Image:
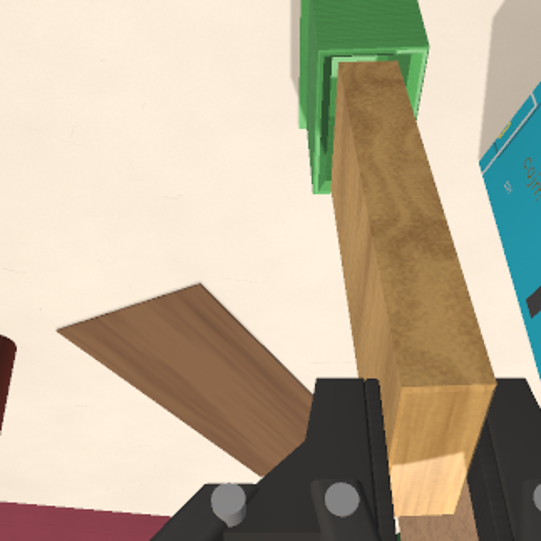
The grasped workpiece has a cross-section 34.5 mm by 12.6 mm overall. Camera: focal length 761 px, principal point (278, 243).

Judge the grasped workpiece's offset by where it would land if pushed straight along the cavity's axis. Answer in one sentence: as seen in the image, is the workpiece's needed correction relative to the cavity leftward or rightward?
Its needed correction is rightward.

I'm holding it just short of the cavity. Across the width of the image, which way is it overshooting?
To the left.

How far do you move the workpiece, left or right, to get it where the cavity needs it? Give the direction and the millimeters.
0.9 mm right

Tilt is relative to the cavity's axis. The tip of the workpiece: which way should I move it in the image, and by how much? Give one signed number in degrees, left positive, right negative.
-1.8°

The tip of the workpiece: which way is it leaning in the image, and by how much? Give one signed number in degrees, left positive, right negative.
1.8°

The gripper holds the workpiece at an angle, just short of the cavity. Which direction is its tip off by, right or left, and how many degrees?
Left, 1.8 degrees

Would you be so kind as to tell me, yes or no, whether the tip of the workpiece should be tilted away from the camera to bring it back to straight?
No

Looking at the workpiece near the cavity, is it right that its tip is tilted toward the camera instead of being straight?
No

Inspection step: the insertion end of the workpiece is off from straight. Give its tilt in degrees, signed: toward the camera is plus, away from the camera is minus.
-8.7°

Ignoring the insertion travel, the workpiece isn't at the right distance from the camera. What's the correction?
Move it farther from the camera.
